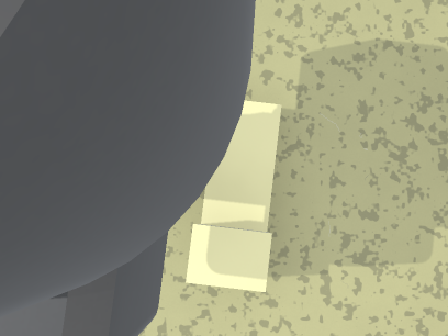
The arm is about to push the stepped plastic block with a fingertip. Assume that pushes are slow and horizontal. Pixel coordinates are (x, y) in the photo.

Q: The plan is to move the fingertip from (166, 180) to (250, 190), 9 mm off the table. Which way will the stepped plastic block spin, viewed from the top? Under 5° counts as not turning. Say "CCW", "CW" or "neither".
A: CW
